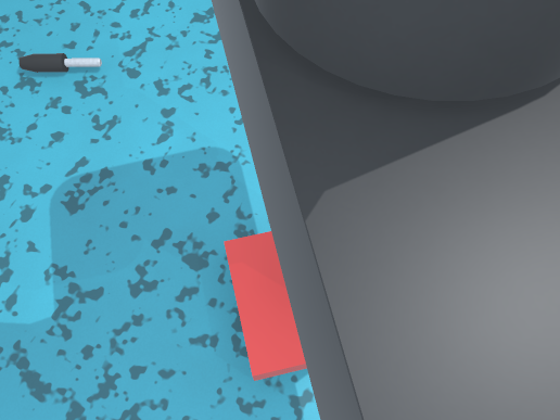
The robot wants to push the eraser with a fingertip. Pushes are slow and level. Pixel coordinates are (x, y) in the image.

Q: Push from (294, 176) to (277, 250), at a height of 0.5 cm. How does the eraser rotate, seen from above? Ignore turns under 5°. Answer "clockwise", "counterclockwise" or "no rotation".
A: no rotation
